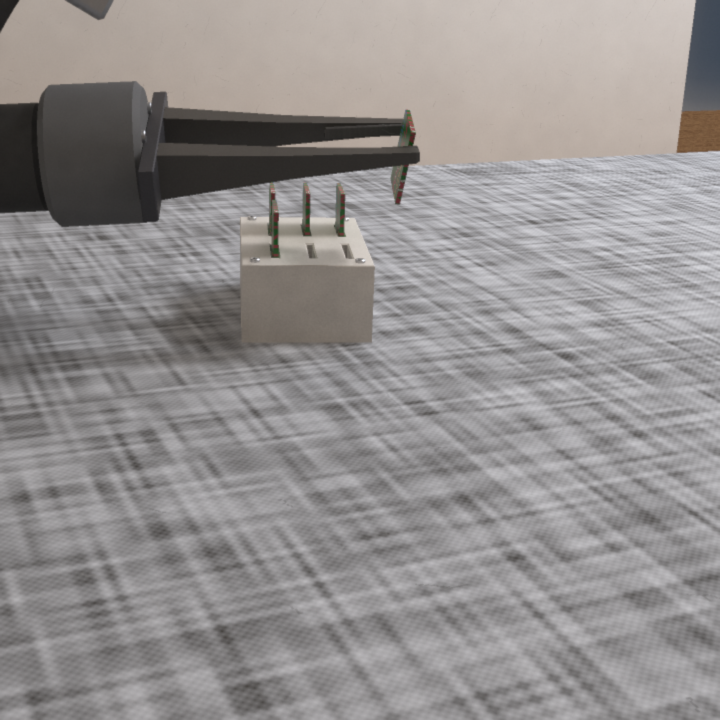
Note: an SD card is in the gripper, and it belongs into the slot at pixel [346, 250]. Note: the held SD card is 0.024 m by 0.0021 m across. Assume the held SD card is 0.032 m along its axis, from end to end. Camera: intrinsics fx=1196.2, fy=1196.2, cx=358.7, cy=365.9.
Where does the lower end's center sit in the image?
[395, 191]

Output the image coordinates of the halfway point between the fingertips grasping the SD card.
[413, 140]

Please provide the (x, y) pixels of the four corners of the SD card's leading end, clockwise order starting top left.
[390, 179], [395, 179], [400, 204], [395, 204]

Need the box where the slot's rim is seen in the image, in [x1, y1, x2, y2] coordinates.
[341, 243, 352, 258]

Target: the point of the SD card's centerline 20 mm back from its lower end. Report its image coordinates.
[404, 148]

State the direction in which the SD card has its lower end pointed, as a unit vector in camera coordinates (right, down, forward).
[-0.18, 0.82, 0.54]

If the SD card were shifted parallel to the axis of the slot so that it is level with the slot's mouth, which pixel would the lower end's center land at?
[392, 254]

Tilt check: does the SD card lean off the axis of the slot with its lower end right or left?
left

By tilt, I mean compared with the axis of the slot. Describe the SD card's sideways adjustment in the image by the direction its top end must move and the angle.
Left, 9°

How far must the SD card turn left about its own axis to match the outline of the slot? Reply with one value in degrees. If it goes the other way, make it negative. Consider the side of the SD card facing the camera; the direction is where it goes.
-1

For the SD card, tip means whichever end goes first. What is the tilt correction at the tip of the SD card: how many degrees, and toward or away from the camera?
13° toward the camera

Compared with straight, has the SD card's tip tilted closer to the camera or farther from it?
Farther from the camera.
